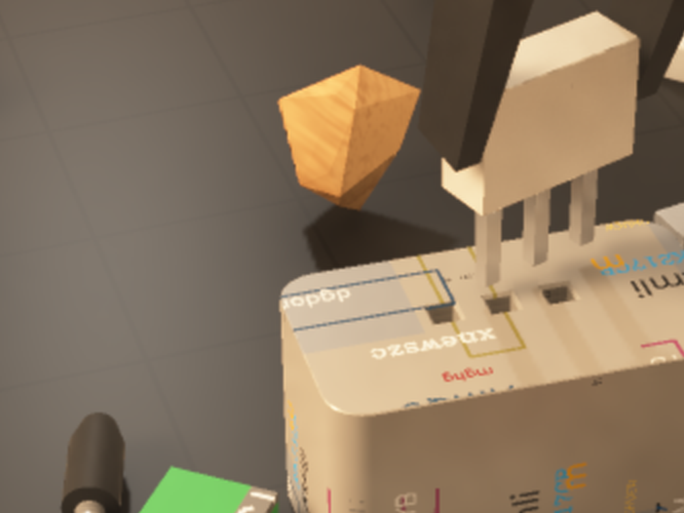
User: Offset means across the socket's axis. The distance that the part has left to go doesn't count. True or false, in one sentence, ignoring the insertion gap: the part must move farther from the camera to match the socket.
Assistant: False, it must not move farther from the camera.

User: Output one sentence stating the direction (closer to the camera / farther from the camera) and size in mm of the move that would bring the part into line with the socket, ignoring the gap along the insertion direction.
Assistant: Move it 10 mm closer to the camera.

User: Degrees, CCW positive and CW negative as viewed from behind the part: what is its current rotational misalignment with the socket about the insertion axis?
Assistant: 19°

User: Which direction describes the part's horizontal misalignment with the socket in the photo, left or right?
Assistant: Right
